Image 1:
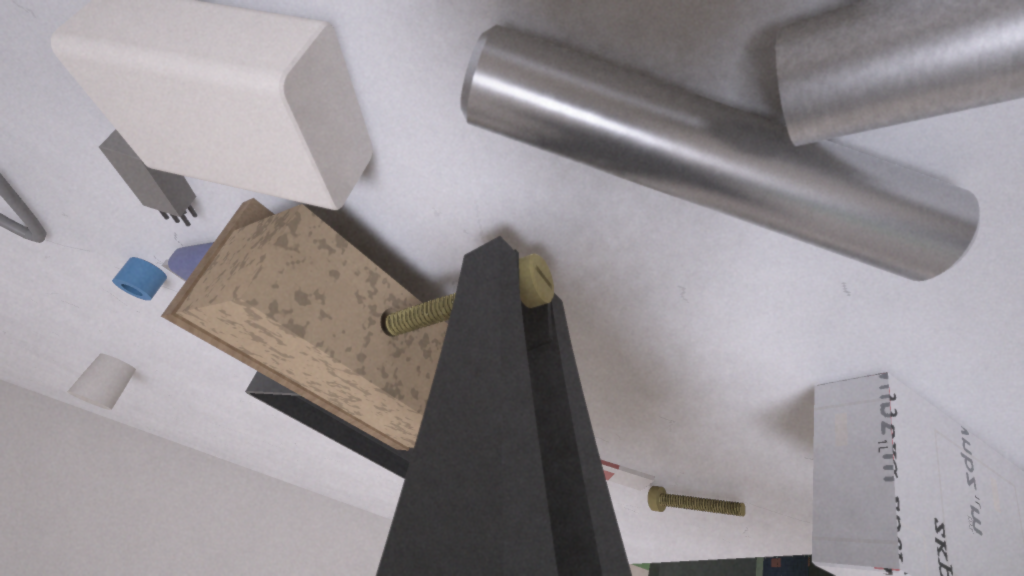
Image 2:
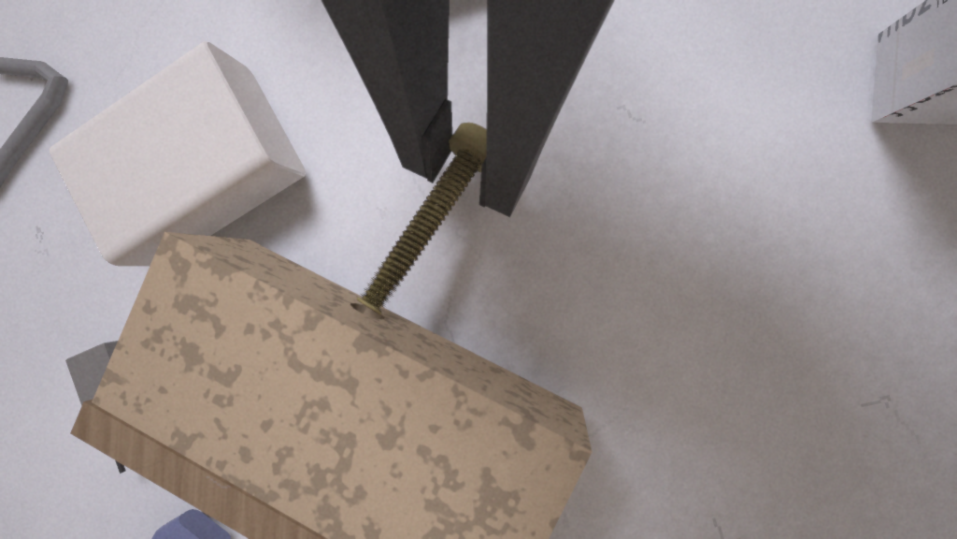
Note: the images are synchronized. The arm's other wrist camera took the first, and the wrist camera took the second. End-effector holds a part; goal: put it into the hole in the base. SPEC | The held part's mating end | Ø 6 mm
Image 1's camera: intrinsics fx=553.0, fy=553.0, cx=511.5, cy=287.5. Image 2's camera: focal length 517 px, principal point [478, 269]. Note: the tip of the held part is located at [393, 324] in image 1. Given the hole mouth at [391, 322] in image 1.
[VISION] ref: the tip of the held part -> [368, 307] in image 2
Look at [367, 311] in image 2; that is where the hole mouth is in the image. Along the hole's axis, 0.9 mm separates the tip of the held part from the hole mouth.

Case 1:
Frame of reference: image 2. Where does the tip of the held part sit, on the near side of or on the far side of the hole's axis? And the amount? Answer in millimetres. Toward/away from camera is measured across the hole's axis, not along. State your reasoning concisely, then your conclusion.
Image 2: tip at [368, 307], hole at [367, 311]
Image 1: tip at [393, 324], hole at [391, 322]
Let g be the gap along the axis, d the offset away from image 2's camera, and s the offset to the right in image 2
s ≈ -0.1 mm
In image 2 it looks 0.7 mm out along the axis: 0.98 g + 0.22 d = 0.7
In image 1 it looks 0.6 mm across the axis (down is positive): -0.93 d + 0.36 s = 0.6
Solving: g = 0.9 mm, d = -0.7 mm
So: near side, 0.7 mm
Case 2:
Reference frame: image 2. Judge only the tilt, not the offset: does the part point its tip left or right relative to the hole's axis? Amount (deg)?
left, 10°
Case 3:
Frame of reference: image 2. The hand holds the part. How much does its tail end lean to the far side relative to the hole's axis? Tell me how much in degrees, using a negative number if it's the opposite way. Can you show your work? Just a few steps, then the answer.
If it were straight, the part would be seen about 78° from end-on
It's seen about 91° from end-on
Its tail end leans 91 - 78 = 13° to the far side, so its tip points to the near side
So: 13
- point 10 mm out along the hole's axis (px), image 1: [417, 319]
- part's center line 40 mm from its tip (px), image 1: [533, 280]
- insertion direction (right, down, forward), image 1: [-0.77, 0.11, 0.63]
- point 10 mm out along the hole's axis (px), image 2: [388, 265]
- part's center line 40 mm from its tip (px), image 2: [476, 148]
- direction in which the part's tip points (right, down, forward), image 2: [-0.53, 0.83, -0.19]
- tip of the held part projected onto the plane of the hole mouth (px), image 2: [366, 311]
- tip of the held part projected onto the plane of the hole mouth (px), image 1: [390, 325]
